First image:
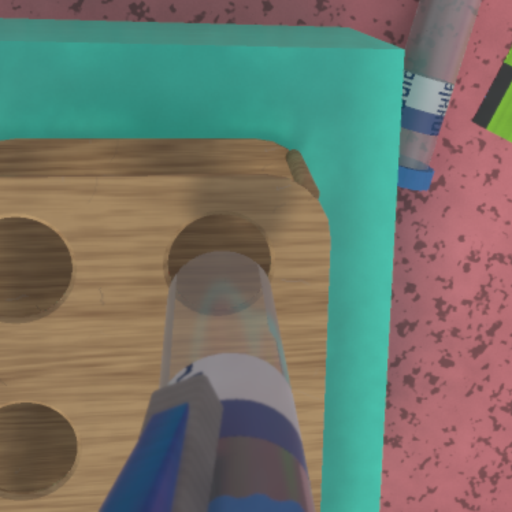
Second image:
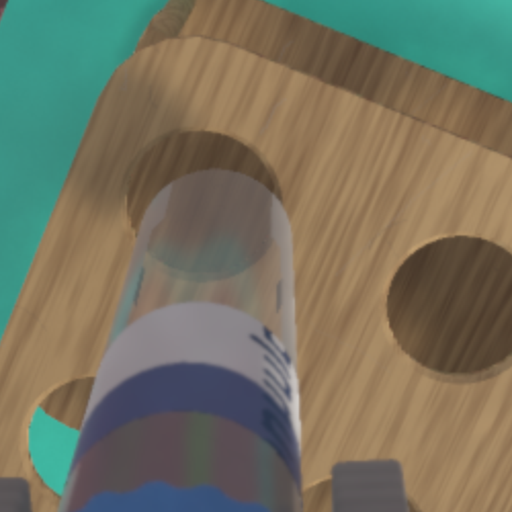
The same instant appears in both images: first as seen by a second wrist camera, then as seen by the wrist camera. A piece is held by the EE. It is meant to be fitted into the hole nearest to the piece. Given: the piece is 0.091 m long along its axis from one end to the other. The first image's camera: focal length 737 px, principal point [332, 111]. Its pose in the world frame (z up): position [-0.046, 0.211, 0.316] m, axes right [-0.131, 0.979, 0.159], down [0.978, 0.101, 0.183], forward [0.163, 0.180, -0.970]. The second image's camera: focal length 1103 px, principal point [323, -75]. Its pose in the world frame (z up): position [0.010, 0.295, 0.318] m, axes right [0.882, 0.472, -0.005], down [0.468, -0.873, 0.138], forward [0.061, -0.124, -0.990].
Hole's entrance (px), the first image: [219, 264]
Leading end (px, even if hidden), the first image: [220, 297]
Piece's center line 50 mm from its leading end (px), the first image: [227, 432]
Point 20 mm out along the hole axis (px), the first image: [220, 298]
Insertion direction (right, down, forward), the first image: [-0.16, -0.18, 0.97]
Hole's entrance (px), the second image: [200, 204]
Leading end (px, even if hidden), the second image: [215, 239]
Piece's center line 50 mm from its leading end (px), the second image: [193, 421]
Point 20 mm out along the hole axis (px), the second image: [185, 255]
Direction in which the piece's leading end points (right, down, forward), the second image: [-0.04, -0.14, 0.99]
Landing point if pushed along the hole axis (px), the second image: [222, 213]
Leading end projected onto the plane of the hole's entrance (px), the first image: [219, 278]
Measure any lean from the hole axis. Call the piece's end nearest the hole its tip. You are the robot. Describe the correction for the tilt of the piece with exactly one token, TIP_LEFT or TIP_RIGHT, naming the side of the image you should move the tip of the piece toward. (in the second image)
TIP_RIGHT
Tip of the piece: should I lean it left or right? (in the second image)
Right.
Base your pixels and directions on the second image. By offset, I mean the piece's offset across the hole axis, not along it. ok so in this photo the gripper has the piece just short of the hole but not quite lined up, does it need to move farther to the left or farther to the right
farther to the left
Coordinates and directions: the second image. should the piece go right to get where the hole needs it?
no
